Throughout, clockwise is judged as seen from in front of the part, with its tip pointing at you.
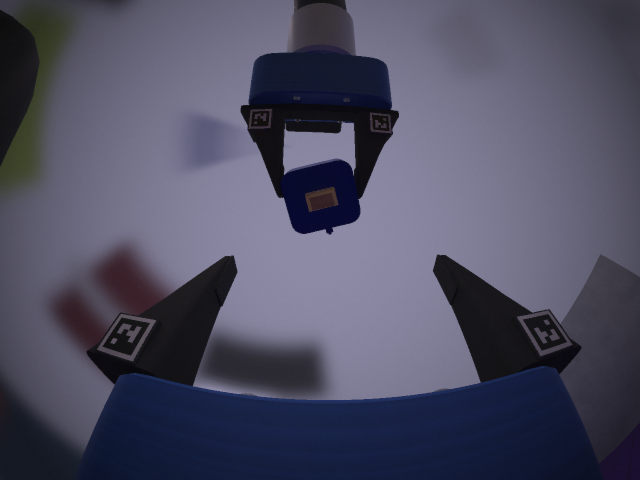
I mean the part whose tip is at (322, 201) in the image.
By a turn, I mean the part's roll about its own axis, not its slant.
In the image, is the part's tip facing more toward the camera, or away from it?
toward
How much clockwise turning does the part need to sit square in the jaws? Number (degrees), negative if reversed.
15.0
